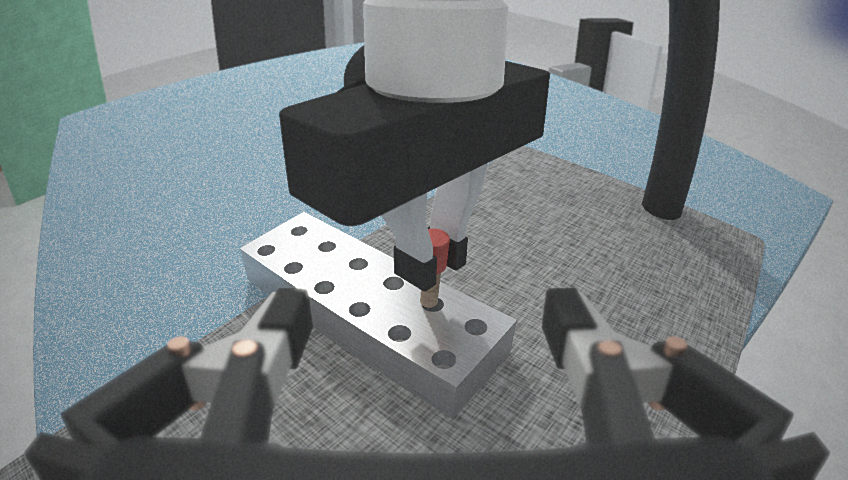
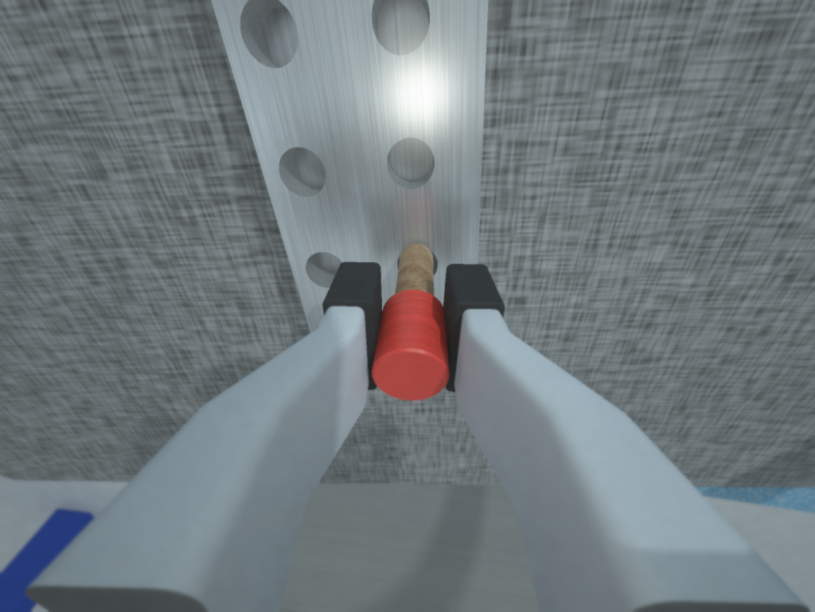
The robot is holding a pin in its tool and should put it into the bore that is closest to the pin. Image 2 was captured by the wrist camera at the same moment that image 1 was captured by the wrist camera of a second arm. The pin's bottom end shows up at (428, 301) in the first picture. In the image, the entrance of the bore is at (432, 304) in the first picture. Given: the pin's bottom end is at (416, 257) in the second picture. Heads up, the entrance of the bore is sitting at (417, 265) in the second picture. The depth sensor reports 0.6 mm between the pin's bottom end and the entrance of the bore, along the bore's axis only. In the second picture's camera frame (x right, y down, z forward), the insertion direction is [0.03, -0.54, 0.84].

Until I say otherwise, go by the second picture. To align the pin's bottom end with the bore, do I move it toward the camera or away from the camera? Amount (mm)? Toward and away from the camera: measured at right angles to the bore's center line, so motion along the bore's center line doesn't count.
Away, 3.1 mm
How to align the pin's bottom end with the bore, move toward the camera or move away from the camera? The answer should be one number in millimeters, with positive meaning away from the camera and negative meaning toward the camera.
3.1
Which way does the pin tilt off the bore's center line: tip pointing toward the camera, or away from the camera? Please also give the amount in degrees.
Toward, 4°
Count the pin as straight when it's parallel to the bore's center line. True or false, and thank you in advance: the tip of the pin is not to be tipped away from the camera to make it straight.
False
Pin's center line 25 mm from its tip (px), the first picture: (431, 273)
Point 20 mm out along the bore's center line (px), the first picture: (433, 280)
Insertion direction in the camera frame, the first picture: [-0.02, 0.82, 0.58]
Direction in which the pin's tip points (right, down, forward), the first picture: [-0.07, 0.78, 0.63]
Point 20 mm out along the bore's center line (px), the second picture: (417, 294)
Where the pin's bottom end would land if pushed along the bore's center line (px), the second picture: (416, 257)
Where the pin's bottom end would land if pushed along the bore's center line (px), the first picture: (428, 302)
